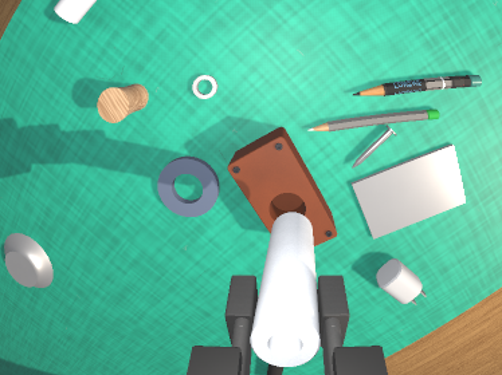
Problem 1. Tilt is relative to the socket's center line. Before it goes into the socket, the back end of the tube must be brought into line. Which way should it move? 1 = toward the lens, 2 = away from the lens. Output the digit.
2
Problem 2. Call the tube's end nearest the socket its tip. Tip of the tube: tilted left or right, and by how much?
Right by 2°
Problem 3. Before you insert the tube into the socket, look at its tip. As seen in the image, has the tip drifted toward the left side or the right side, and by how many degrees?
The right side, 2 degrees
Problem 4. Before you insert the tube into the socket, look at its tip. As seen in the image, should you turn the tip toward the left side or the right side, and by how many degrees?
The left side, 2 degrees
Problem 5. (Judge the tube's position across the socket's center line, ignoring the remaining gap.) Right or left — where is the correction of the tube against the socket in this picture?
Left
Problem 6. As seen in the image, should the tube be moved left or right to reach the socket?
Left
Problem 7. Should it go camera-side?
No.
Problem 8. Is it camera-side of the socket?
Yes.
